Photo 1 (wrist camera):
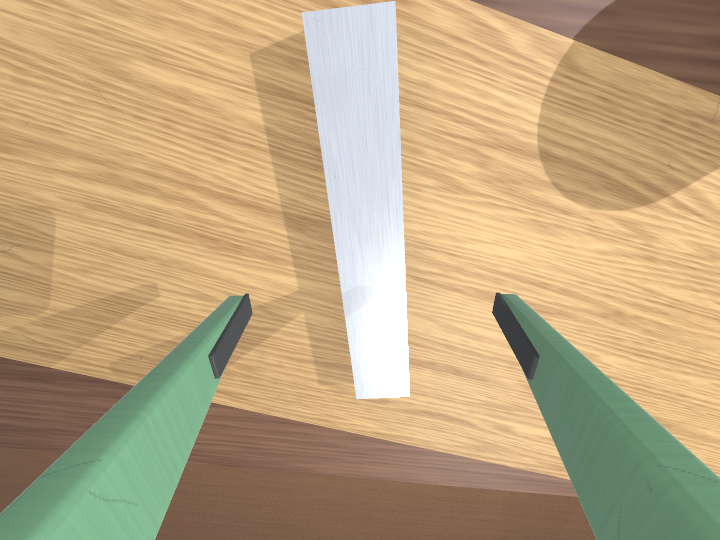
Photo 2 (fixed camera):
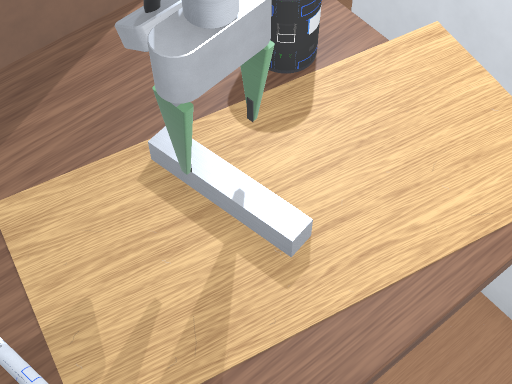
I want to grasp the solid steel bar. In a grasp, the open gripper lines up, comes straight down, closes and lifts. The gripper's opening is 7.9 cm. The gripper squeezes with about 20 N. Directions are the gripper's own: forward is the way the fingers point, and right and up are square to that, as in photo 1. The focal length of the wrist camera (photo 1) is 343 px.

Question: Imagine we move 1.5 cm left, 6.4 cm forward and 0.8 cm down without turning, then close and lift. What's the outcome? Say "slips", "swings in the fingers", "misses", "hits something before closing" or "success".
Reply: success

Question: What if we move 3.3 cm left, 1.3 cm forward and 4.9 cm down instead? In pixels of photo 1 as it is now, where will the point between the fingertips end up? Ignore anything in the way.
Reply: (294, 382)

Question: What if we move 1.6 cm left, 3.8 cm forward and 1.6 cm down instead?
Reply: (335, 284)

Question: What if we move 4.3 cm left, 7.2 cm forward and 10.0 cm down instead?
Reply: (305, 369)

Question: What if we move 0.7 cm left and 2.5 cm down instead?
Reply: (352, 360)
